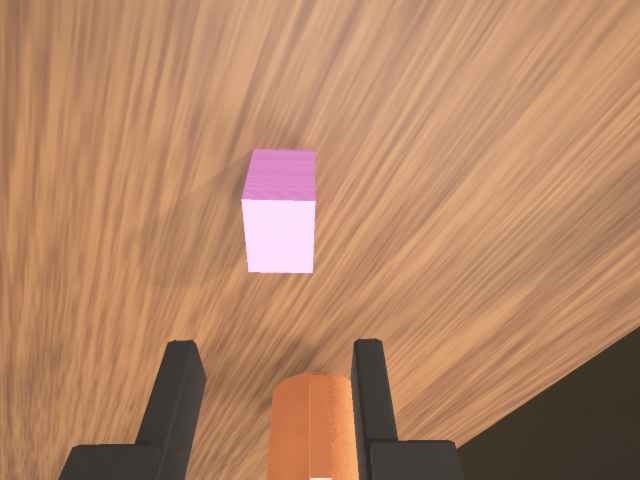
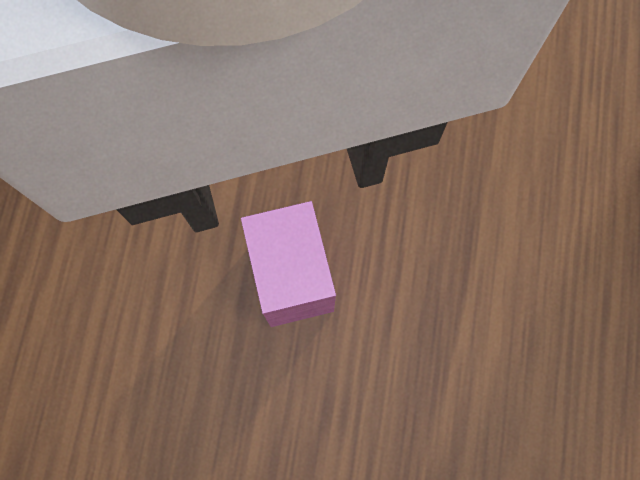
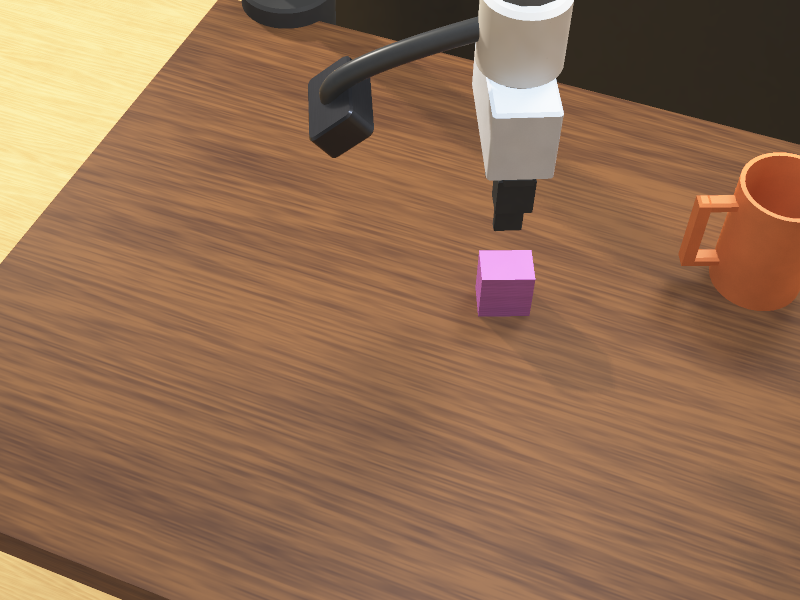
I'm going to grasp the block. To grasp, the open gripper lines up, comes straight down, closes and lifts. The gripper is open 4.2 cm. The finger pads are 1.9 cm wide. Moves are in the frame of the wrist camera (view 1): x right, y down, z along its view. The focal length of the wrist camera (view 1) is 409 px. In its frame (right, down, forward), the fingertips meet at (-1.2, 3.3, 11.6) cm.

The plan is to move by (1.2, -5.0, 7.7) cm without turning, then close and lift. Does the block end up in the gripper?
No.

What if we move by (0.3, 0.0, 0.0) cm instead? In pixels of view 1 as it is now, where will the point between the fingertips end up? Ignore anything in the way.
(288, 356)

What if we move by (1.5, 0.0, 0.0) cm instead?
(328, 356)
